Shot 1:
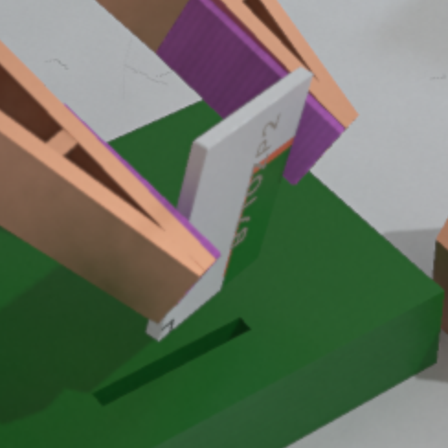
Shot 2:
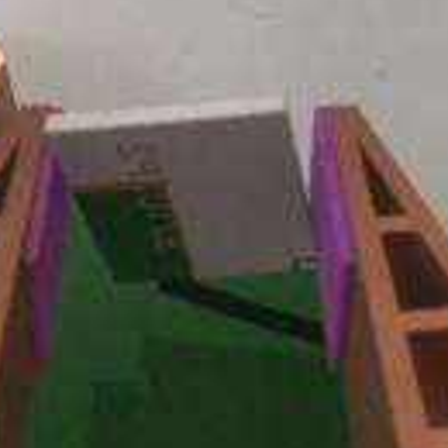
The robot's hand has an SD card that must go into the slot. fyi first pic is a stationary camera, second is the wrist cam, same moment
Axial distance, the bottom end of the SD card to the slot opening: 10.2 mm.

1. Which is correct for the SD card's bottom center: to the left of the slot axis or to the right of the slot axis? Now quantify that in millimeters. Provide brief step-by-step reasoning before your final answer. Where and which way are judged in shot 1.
Bottom at [203, 294], slot at [173, 360]
Gap along the axis ≈ 10.2 mm
Pushed straight in, it lands at [206, 345]
Its miss has a component of 34.3 px to the right
Scale that way ≈ 7.12 px/mm
Offset = 34.3 / 7.12 = 4.8 mm
Final answer: right, 4.8 mm
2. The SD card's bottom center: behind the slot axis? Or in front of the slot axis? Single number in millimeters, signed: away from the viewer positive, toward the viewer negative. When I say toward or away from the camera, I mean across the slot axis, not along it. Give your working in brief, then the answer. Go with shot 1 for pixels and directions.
Shot 1: bottom at [203, 294], slot at [173, 360]
Shot 2: bottom at [216, 270], slot at [253, 312]
Let g be the gap along the axis, d the offset away from shot 1's camera, and s the offset to the right in shot 1
s ≈ 4.8 mm
In shot 1 it looks 8.6 mm out along the axis: 0.67 g + 0.74 d - 0.01 s = 8.6
In shot 2 it looks 4.4 mm out along the axis: 0.3 g - 0.72 d + 0.63 s = 4.4
Solving: g = 10.3 mm, d = 2.4 mm
Final answer: 2.4
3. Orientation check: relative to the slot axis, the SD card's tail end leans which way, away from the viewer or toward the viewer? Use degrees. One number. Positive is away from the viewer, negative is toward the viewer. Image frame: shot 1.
2
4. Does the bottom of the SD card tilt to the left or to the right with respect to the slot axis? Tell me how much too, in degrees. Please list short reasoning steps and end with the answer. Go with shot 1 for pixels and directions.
Bottom at [203, 294]
30 mm back along its center line: [252, 118]
If it were straight, that would be at [194, 121]
The difference has a component of 58.5 px to the right
At about 8.15 px/mm, that's 58.5 / 8.15 = 7.2 mm
Its tail end leans asin(7.2 / 30) = 14° that way, so its bottom points to the left
Final answer: left, 14°
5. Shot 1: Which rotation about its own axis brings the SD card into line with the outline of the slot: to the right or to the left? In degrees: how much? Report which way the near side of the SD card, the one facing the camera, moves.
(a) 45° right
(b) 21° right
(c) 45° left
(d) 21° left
d
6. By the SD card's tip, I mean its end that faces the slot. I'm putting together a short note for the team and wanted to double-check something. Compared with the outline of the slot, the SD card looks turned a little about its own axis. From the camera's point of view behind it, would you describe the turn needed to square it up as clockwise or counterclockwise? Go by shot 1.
Clockwise
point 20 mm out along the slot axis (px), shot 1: [165, 257]
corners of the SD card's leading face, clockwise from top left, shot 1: [145, 333], [245, 251], [257, 259], [158, 341]
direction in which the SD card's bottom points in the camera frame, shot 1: [-0.21, 0.71, 0.67]
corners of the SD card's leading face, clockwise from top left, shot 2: [116, 269], [317, 253], [318, 268], [115, 284]
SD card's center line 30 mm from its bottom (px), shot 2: [167, 125]
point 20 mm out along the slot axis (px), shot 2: [263, 259]
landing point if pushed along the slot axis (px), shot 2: [214, 296]
